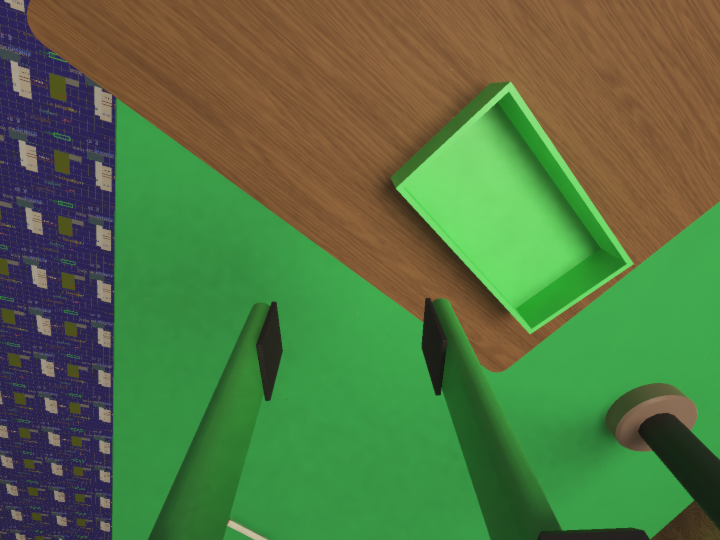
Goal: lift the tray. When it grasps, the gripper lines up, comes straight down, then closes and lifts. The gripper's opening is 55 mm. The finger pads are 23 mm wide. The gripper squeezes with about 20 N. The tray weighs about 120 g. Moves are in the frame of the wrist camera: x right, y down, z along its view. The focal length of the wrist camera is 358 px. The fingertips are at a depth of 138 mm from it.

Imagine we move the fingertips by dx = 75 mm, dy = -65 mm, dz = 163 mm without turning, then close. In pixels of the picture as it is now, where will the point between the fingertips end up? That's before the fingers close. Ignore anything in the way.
[445, 218]

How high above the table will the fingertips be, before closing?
9 mm

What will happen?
It's held firmly, and lifts cleanly.
